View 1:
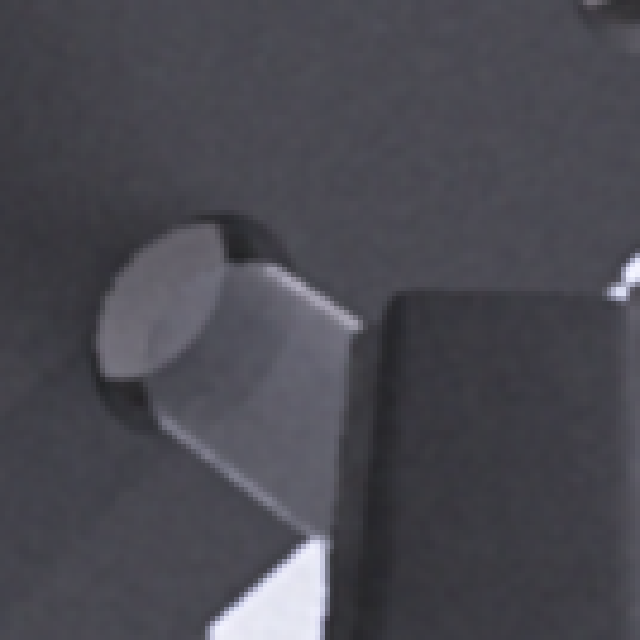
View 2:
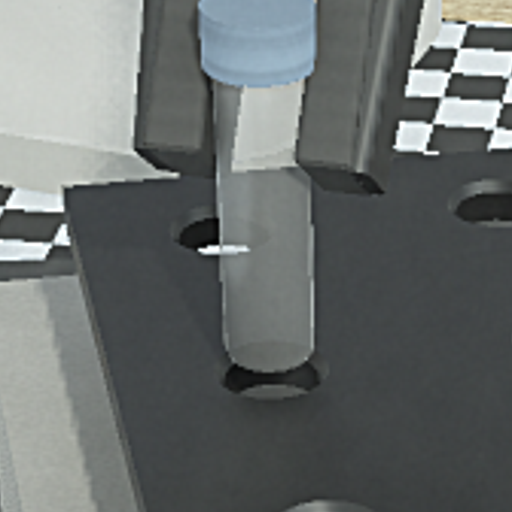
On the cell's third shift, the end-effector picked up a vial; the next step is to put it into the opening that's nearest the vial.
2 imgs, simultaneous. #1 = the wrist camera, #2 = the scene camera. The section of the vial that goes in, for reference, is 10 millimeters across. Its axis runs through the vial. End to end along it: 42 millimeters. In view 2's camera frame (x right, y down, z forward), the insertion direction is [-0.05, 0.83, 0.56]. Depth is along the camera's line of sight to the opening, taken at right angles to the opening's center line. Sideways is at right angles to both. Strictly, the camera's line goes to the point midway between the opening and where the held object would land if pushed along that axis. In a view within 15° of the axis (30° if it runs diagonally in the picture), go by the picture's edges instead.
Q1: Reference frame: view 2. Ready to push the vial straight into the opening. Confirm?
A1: Yes. It's lined up and straight, so guide it straight in.
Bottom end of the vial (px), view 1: (217, 345)
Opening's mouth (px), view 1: (195, 325)
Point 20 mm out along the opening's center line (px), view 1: (423, 488)
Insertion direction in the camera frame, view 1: [-0.62, -0.31, 0.72]
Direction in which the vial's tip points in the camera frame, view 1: [-0.62, -0.31, 0.72]
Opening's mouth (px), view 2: (271, 369)
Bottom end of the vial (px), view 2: (270, 351)
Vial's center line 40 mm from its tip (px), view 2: (257, 22)
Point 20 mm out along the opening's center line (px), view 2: (265, 211)
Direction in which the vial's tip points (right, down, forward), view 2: [-0.06, 0.83, 0.56]
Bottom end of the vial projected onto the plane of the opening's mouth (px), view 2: (270, 368)
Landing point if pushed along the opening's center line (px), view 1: (194, 328)
